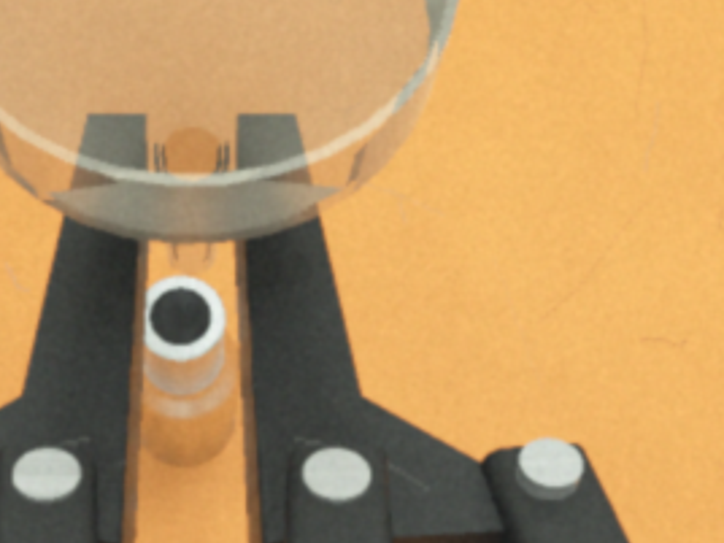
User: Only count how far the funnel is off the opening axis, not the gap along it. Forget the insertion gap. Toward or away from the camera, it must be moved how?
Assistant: Away from the camera
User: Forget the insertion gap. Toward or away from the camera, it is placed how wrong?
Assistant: Too much toward the camera
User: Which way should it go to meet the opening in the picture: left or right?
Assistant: Left
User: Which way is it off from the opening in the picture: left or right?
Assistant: Right
